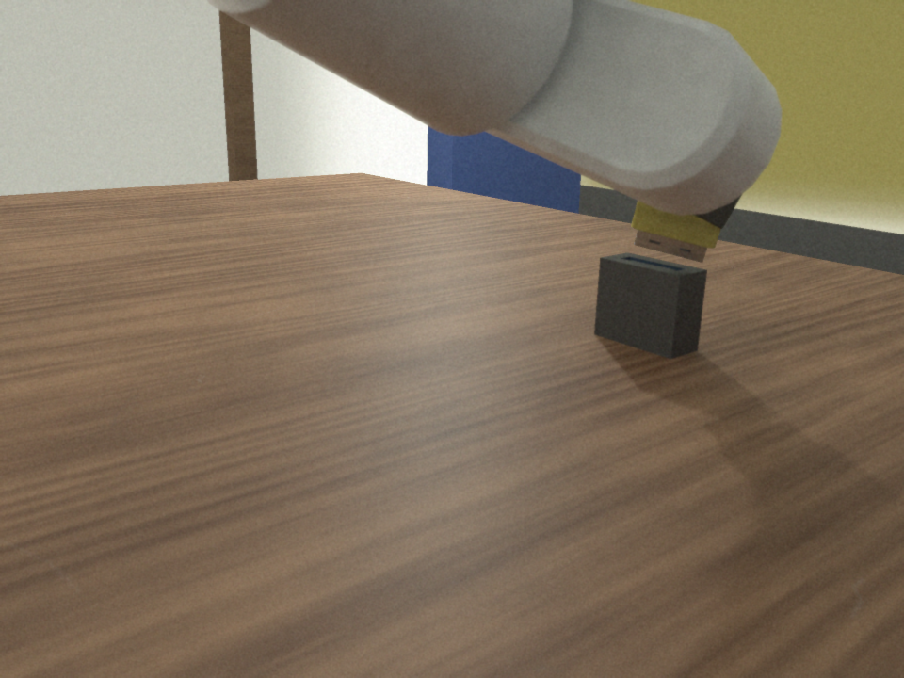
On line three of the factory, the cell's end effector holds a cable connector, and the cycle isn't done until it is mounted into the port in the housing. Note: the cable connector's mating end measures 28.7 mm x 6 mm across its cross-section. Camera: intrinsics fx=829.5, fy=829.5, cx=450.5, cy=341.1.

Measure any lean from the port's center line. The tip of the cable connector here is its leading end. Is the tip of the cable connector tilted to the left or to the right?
The tip is tilted to the left.

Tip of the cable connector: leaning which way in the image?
Left

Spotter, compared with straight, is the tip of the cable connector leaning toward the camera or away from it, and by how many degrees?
Away from the camera, 11°

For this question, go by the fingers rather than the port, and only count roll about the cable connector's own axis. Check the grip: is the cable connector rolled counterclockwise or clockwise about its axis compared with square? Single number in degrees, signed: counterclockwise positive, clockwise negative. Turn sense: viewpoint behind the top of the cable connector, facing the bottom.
+28

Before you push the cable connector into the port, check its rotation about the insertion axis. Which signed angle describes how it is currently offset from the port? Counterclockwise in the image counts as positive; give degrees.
+30°

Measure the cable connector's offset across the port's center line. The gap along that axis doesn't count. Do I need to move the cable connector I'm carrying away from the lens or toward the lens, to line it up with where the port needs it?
I need to move it away from the lens.

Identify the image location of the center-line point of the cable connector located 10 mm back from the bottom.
(675, 229)

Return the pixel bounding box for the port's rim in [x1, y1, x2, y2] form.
[620, 256, 686, 271]

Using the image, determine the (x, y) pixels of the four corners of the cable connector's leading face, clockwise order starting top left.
(636, 240), (704, 257), (702, 263), (633, 244)

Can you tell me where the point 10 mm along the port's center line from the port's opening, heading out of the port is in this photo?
(654, 240)

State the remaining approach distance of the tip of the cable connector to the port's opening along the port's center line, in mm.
6.4 mm

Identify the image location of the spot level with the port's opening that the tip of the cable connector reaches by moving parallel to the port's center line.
(667, 266)

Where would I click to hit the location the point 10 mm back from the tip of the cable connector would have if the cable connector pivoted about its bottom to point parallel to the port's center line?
(671, 227)
